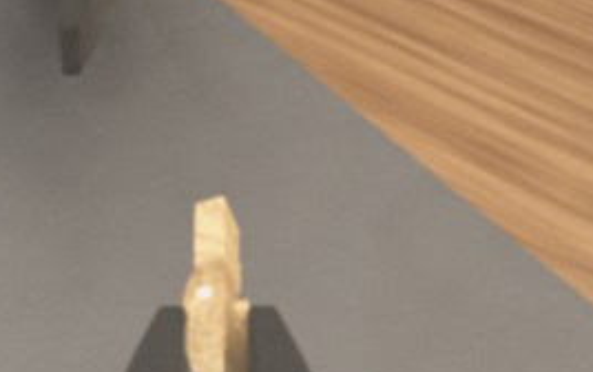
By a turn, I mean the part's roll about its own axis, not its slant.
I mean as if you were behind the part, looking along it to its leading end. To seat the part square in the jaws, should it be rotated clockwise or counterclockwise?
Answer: Clockwise
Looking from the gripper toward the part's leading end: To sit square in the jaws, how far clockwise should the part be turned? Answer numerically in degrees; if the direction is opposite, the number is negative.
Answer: +19
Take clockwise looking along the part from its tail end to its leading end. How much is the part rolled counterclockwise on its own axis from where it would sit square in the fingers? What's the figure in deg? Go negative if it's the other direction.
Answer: +19
